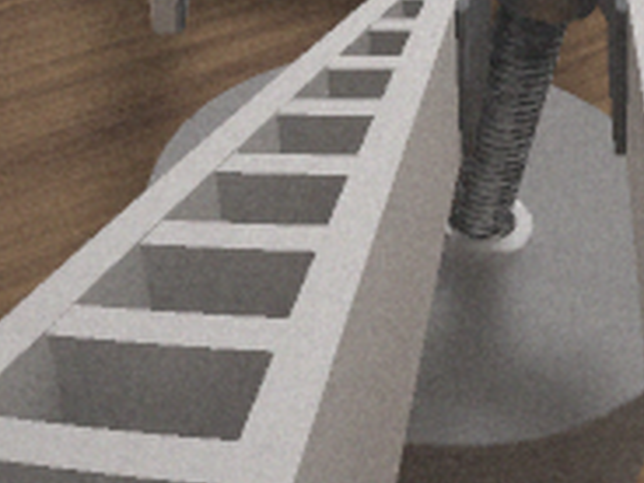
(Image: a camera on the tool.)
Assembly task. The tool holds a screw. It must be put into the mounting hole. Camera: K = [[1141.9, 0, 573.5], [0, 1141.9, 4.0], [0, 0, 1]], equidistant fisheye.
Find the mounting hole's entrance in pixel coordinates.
[484, 218]
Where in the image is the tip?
[476, 219]
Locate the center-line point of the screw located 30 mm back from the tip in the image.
[518, 67]
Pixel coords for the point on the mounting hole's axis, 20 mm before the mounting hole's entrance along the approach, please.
[504, 119]
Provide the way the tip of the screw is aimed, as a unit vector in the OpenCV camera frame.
[-0.25, 0.81, 0.53]
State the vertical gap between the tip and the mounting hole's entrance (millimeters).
3.8 mm
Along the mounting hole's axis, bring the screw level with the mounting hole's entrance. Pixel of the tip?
[472, 237]
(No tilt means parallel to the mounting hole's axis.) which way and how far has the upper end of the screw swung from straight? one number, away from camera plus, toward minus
-2°
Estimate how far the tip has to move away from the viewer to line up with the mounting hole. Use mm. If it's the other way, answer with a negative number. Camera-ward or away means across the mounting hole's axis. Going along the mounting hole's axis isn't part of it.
5.0
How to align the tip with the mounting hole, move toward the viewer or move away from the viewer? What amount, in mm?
away, 5.0 mm
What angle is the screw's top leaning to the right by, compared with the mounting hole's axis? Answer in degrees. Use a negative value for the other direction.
3
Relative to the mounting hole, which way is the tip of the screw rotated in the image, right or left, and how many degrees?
Left, 3 degrees
